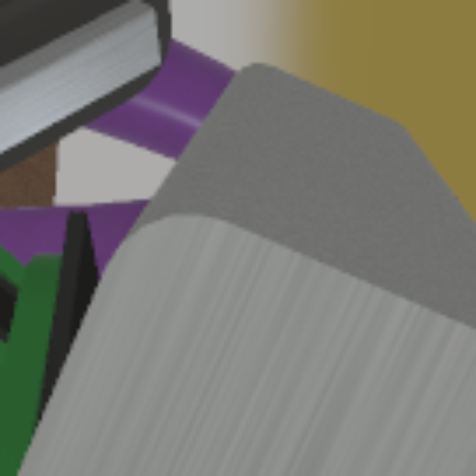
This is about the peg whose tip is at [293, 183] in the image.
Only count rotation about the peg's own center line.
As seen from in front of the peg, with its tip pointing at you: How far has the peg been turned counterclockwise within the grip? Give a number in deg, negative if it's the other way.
22

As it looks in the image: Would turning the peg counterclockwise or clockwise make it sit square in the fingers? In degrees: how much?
Counterclockwise, 22°

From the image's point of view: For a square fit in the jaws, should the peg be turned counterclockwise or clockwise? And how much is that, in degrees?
Counterclockwise, 22°
